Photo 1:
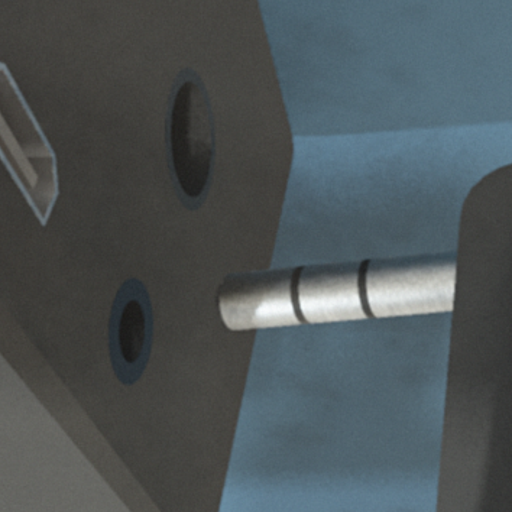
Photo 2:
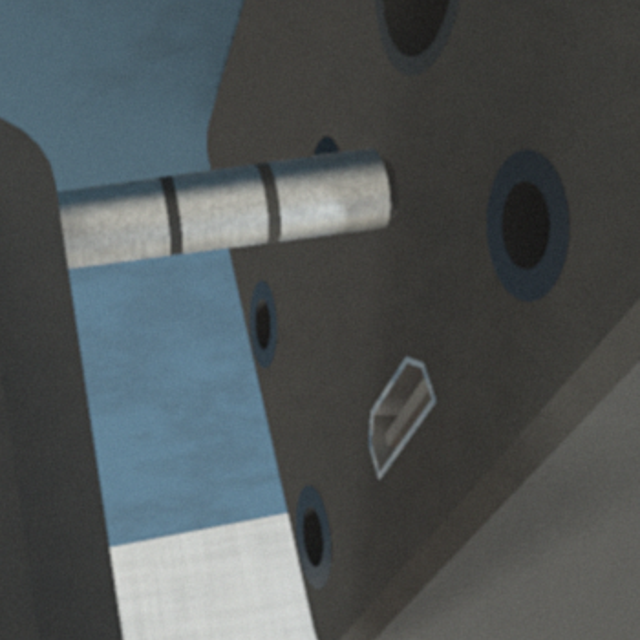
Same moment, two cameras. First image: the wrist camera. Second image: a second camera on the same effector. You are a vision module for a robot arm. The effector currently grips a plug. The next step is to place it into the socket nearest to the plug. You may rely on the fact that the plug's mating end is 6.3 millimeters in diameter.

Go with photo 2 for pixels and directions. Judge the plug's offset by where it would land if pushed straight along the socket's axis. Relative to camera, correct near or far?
Near
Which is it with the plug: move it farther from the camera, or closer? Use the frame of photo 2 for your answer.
Move it closer to the camera, 2.4 mm.
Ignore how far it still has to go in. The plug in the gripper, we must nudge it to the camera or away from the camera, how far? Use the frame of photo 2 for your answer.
To the camera, 2.4 mm.
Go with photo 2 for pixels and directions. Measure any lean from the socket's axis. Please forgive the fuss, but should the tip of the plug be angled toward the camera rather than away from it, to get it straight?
No
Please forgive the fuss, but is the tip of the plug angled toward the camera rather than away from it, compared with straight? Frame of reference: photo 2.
Yes
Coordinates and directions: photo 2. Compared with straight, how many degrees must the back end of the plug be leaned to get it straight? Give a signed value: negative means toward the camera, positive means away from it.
-8°
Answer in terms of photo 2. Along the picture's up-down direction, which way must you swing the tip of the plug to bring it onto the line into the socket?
Downward
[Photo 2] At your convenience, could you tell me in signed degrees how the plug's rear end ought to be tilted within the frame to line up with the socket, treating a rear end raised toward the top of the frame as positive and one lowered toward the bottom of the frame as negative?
+8°
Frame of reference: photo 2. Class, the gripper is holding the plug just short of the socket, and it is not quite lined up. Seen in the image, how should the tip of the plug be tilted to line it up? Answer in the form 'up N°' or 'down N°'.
down 8°
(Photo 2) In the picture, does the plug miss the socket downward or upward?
It misses upward in the picture.
